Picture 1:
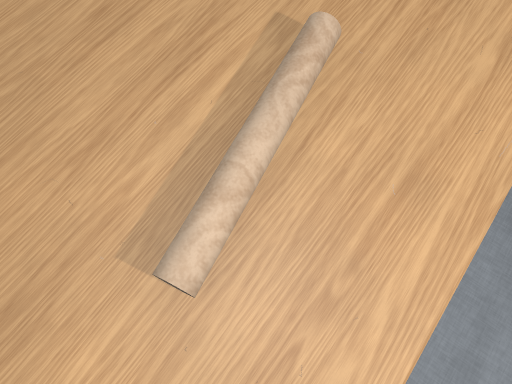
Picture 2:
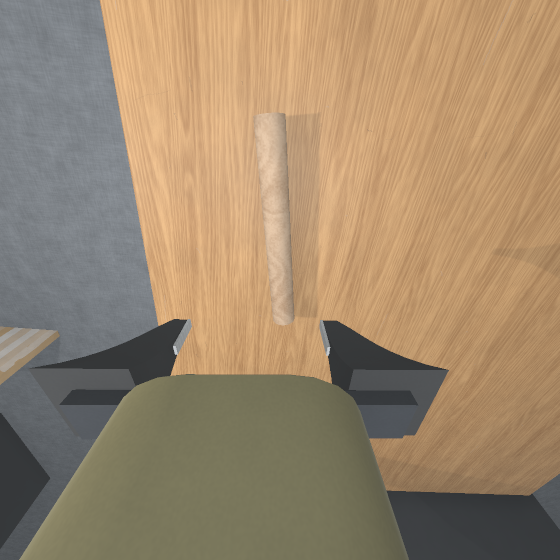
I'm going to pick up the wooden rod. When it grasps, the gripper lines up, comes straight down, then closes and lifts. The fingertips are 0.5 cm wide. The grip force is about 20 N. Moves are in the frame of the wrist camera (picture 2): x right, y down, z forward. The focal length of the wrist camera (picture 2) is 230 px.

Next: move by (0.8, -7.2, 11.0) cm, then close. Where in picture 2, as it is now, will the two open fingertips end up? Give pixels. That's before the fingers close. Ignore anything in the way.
(242, 229) and (308, 230)

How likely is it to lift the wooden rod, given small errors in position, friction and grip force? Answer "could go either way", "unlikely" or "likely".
unlikely

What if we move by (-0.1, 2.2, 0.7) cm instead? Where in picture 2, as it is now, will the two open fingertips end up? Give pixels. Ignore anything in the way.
(194, 361) and (315, 361)

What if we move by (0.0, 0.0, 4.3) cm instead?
(215, 311) and (309, 311)

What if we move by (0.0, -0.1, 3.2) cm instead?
(210, 312) and (311, 313)

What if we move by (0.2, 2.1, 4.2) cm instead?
(217, 341) and (311, 341)

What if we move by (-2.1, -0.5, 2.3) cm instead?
(172, 306) and (279, 307)

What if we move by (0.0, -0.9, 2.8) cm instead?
(208, 299) and (312, 300)
